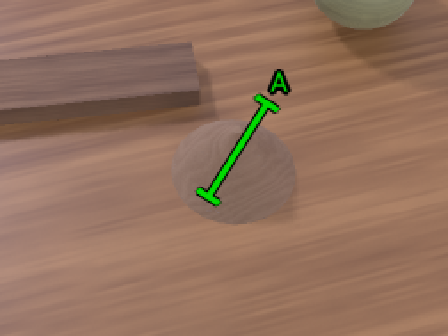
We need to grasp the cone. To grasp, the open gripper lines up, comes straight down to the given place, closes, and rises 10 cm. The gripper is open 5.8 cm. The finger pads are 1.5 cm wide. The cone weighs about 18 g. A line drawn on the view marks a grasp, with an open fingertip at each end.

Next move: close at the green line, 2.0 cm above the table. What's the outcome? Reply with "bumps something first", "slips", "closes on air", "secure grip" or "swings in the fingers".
slips
